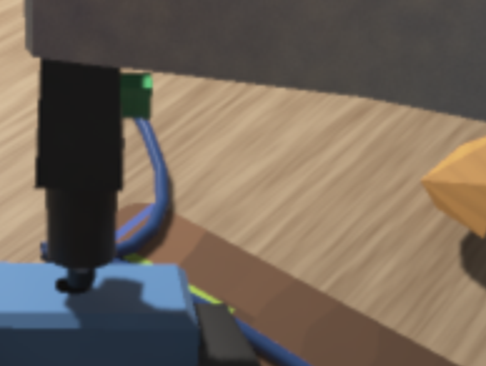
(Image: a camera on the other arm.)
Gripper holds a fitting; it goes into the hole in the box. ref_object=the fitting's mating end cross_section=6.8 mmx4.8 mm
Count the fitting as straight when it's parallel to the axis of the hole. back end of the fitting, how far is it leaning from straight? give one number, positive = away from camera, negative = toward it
-11°

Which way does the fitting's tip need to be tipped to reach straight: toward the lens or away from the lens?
Toward the lens, by 11°.

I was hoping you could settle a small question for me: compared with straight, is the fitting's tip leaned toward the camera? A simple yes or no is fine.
No

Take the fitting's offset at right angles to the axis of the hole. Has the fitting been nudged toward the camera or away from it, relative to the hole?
Toward it

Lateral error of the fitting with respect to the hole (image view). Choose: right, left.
Right

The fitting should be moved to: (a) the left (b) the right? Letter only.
a
